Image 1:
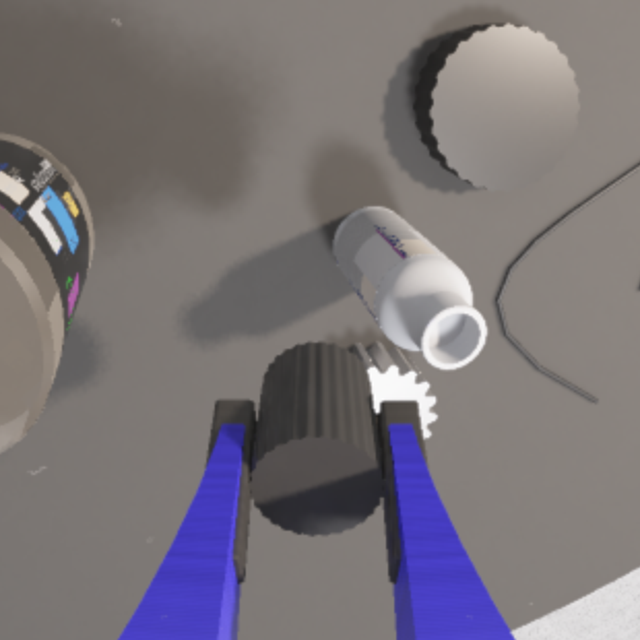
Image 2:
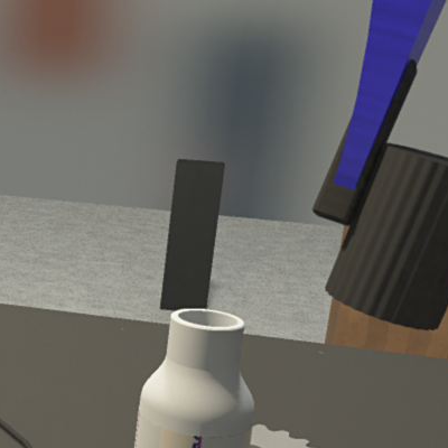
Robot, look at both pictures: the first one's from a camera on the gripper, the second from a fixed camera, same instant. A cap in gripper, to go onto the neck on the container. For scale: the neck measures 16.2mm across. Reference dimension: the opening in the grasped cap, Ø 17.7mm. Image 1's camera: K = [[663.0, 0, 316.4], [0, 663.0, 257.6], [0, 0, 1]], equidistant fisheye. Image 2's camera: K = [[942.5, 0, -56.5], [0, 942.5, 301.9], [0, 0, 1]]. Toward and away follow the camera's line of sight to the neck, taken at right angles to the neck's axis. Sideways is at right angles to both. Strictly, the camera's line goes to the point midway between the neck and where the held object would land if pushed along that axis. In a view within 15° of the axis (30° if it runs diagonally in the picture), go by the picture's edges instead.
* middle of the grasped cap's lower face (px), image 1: (316, 389)
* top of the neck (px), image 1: (455, 339)
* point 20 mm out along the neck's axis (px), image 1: (491, 380)
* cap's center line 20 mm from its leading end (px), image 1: (316, 447)
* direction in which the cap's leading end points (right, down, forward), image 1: [0.00, -0.37, 0.93]
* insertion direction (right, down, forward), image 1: [-0.20, -0.33, 0.92]
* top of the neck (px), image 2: (207, 318)
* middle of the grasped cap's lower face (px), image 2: (380, 306)
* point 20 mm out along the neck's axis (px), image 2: (218, 231)
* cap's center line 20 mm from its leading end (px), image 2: (419, 216)
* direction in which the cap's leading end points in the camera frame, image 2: [-0.24, 0.91, 0.34]
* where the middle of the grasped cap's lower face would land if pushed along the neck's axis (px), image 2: (373, 346)
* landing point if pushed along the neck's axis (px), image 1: (309, 369)
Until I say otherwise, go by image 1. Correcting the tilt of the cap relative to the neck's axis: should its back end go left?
no
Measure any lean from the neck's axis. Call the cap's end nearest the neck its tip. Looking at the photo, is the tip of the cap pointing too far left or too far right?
It's pointing too far right.
